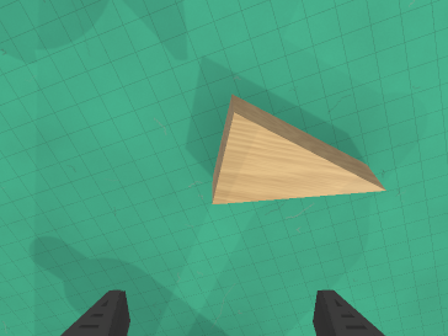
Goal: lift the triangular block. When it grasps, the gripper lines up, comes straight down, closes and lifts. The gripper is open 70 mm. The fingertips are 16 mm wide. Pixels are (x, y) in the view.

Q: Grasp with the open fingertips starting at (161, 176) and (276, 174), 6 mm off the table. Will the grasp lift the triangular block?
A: No
